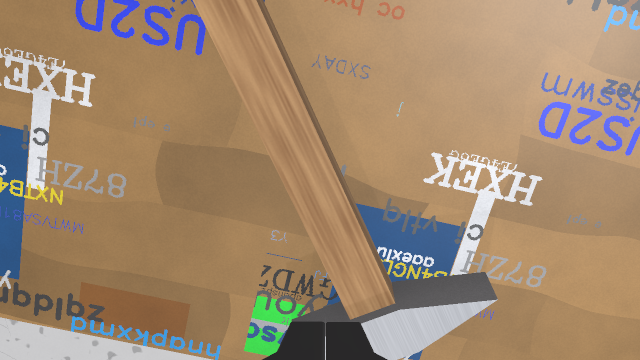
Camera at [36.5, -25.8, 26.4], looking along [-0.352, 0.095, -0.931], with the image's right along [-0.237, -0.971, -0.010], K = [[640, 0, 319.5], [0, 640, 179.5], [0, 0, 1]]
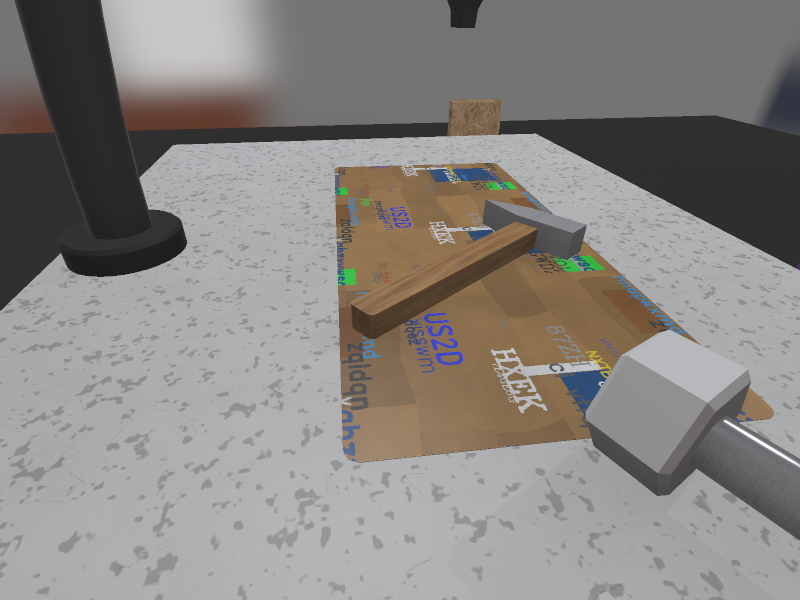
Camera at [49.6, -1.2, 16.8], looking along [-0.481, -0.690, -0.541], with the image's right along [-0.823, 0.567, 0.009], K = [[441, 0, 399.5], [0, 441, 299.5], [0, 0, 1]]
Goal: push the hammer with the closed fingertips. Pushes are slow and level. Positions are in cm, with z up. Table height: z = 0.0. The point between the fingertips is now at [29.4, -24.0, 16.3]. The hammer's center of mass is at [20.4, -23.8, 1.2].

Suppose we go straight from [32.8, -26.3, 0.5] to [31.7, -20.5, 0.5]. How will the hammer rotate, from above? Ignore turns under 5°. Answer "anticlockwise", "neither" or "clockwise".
anticlockwise
